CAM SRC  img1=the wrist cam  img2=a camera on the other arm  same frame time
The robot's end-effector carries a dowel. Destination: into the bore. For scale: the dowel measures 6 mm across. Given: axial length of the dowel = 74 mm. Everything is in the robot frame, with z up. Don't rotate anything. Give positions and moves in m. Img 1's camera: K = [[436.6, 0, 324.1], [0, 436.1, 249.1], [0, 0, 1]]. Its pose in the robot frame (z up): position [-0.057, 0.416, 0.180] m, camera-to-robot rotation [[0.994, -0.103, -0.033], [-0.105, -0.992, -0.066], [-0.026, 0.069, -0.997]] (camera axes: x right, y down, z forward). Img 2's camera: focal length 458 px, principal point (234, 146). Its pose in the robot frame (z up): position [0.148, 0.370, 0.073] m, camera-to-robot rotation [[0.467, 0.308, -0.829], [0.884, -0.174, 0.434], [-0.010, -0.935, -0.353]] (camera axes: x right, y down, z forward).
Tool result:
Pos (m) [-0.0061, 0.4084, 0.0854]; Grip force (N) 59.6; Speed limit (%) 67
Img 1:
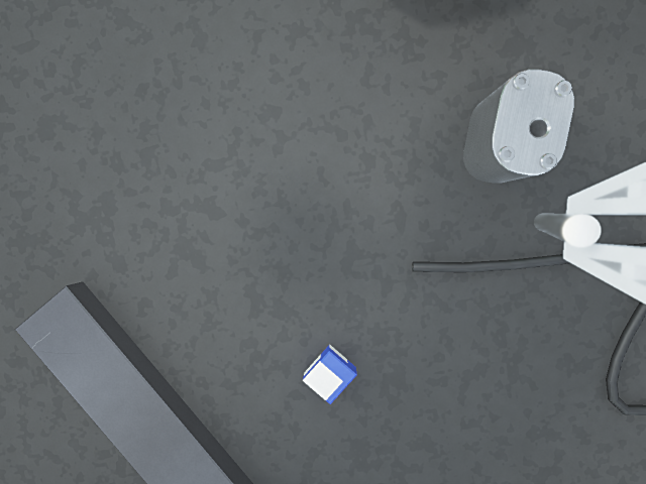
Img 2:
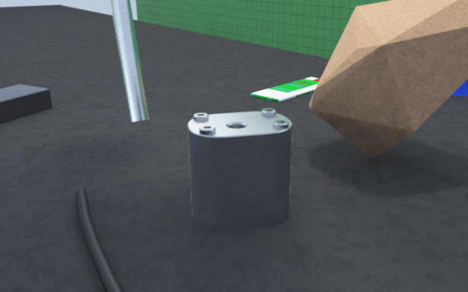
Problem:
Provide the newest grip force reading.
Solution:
59.6 N
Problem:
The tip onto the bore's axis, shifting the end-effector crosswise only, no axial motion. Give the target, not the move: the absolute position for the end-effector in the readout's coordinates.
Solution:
[-0.0025, 0.4408, 0.0854]
